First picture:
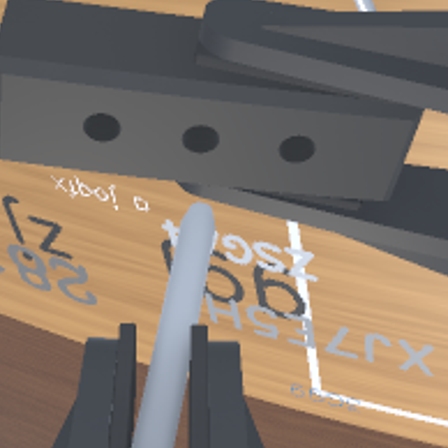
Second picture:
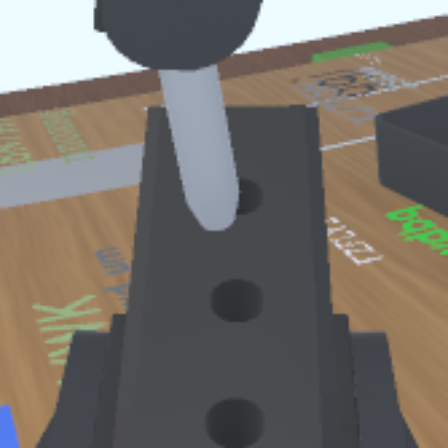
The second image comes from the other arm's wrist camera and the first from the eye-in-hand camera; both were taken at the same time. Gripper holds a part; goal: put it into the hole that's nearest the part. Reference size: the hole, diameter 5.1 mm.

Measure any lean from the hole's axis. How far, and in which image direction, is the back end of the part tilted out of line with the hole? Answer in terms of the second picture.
8° to the left
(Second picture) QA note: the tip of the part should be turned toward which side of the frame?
Left
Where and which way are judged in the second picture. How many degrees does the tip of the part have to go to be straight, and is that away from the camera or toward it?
8°, away from the camera
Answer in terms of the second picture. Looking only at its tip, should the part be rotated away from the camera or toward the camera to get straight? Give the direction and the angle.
Away from the camera, 8°
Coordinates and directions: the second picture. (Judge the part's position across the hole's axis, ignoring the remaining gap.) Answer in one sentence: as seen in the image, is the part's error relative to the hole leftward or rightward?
Its error is leftward.
